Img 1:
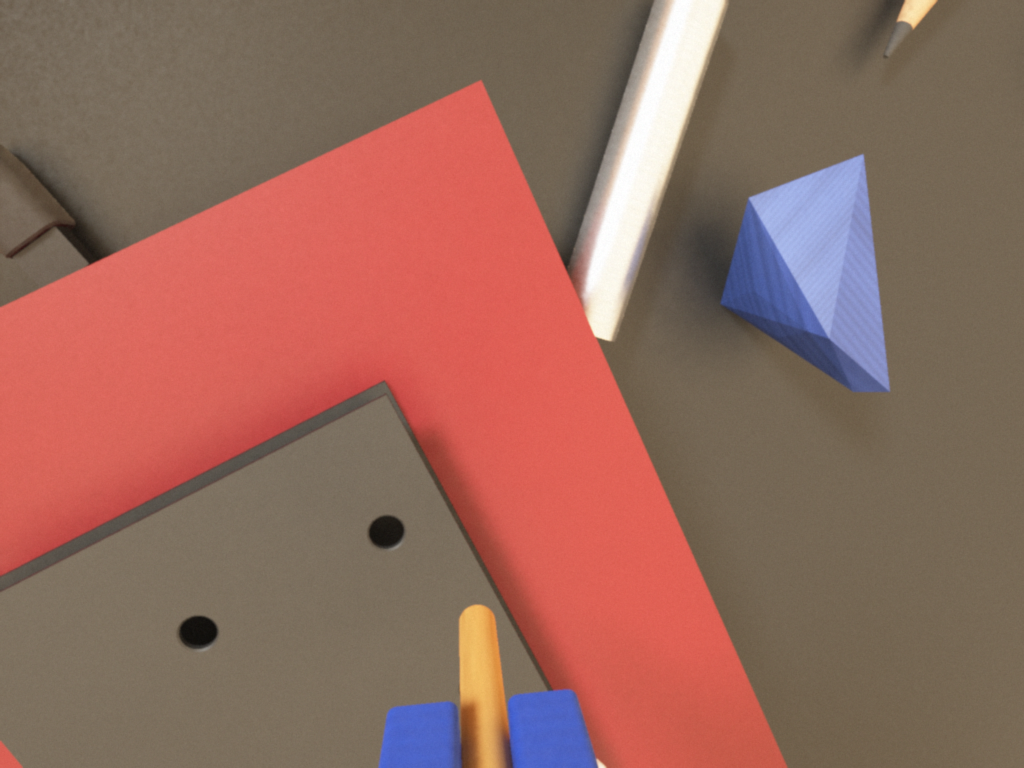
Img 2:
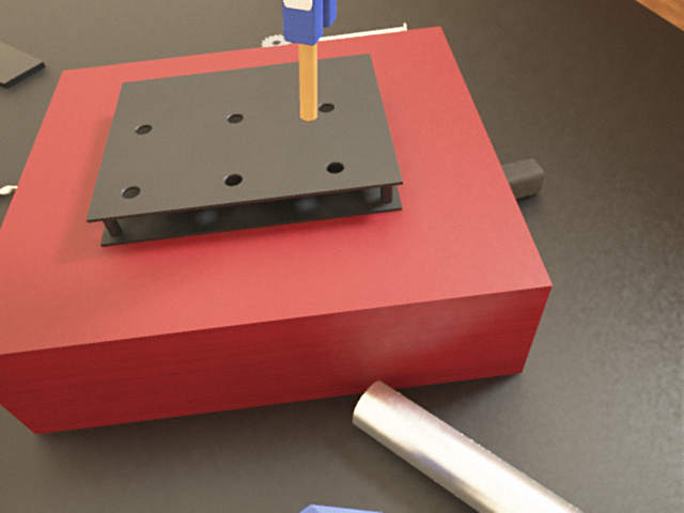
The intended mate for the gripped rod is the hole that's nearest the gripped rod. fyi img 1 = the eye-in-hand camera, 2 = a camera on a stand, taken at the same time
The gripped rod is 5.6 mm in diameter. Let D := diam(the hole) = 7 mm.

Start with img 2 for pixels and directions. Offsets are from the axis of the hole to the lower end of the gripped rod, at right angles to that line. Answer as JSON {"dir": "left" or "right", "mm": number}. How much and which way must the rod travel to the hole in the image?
{"dir": "right", "mm": 7.4}
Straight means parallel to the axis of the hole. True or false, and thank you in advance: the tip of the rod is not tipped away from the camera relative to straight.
True
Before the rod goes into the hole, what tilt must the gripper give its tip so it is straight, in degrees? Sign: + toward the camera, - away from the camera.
-4°
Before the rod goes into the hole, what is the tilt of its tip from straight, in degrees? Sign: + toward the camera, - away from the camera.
+4°
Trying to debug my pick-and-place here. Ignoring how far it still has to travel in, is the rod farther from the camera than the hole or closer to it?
Closer
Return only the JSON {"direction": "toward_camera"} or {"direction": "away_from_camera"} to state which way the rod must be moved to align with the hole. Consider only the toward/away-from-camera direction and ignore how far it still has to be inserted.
{"direction": "away_from_camera"}
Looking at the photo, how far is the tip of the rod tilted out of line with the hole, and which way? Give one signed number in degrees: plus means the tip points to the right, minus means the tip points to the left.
-6°
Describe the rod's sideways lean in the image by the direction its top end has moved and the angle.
Right, 6°
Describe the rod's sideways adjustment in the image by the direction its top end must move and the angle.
Left, 6°
